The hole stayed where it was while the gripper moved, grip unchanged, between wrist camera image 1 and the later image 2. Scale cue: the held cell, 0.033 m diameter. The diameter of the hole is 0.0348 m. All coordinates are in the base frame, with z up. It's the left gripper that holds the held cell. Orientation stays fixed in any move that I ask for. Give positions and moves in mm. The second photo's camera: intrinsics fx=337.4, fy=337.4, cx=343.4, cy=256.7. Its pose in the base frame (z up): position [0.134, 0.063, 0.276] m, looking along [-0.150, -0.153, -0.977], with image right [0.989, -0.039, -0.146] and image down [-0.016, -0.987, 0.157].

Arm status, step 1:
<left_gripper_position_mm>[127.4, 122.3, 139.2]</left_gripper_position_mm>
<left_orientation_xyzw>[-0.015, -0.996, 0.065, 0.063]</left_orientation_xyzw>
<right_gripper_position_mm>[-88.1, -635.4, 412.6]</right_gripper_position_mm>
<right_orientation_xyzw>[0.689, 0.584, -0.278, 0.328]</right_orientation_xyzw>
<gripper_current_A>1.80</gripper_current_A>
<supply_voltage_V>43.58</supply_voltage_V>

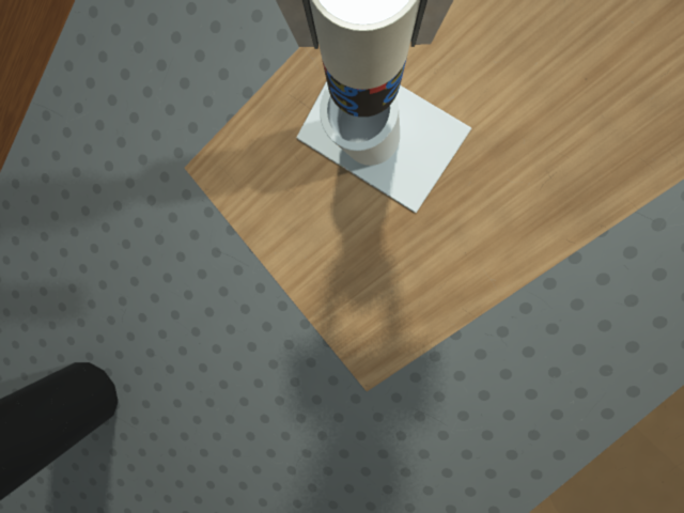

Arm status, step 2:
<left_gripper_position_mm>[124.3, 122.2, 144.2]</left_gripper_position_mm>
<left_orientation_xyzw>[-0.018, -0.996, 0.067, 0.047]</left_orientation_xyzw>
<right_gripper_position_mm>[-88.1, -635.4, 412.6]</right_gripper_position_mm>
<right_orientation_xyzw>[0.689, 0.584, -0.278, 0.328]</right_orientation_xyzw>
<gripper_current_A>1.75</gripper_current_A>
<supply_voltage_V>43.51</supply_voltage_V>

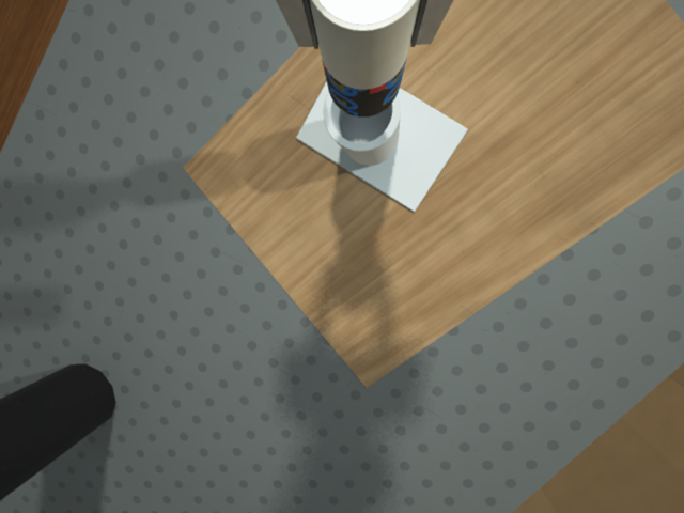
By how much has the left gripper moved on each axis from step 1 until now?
[-3.1, -0.1, 5.0]

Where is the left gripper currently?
[124.3, 122.2, 144.2]

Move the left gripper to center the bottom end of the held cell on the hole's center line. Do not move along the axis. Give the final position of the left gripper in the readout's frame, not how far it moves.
[119.6, 118.7, 144.2]
